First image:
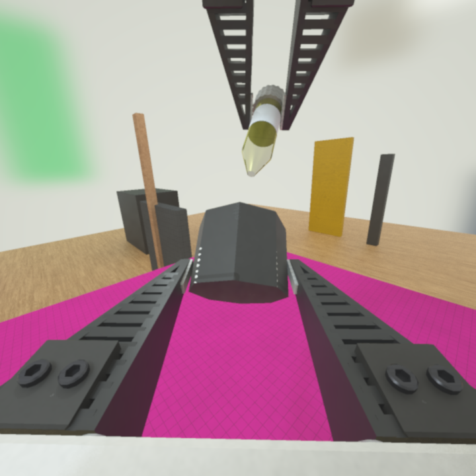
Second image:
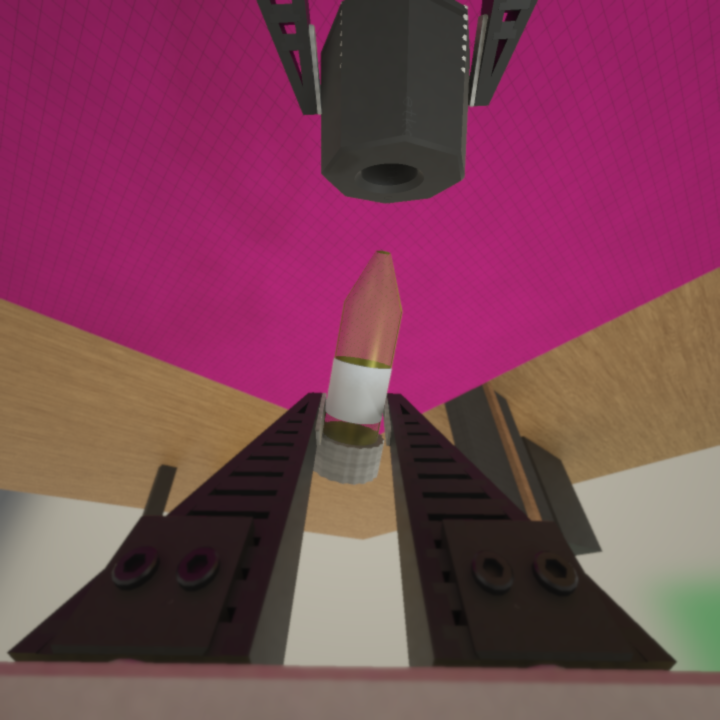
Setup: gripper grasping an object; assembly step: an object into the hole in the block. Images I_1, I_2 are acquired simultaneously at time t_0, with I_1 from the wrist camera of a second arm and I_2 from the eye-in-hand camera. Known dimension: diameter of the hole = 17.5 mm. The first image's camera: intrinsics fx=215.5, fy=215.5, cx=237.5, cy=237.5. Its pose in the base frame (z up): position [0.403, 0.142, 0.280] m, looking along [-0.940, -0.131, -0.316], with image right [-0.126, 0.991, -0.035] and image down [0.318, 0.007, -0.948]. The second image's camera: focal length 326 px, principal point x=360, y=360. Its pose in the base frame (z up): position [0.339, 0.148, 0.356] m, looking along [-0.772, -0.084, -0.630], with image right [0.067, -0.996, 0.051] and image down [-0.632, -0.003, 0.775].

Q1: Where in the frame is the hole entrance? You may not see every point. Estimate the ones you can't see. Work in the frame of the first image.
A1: x=244, y=227
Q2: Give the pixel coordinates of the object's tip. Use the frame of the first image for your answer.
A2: x=251, y=173
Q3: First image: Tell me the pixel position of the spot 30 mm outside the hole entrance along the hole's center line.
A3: x=247, y=182
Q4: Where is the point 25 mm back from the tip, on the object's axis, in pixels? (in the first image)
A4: x=260, y=141
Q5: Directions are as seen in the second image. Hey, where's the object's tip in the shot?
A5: x=383, y=252
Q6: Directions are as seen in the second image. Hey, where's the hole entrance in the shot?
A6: x=389, y=180
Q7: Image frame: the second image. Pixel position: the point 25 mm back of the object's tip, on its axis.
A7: x=366, y=341
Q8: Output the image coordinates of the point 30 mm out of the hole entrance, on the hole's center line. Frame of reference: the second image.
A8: x=386, y=279
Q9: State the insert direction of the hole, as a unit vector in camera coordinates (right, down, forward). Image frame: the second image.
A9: [0.01, -0.99, -0.12]
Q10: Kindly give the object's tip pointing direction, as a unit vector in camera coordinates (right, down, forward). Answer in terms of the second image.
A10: [0.18, -0.98, -0.13]
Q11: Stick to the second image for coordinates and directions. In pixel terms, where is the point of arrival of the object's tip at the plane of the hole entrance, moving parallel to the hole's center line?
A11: x=385, y=159
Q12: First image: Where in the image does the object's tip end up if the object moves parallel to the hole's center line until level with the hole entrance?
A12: x=249, y=213
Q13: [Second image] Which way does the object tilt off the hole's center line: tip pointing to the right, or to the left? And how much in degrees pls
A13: 9.7 deg right
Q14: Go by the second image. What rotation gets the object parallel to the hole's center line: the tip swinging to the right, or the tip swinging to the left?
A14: left
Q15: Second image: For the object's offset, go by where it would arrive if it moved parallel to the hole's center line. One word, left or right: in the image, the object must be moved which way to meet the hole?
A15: right
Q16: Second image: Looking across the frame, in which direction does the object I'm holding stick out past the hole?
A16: To the left.
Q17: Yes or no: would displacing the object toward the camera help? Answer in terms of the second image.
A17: No
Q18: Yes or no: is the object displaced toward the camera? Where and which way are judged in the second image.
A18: Yes
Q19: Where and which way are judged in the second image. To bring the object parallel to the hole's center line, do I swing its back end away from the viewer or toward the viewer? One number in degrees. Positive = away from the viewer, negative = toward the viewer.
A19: -0.3
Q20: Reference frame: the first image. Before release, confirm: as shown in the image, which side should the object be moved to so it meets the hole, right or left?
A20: Left
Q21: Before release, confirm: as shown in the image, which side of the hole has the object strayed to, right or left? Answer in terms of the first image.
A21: Right
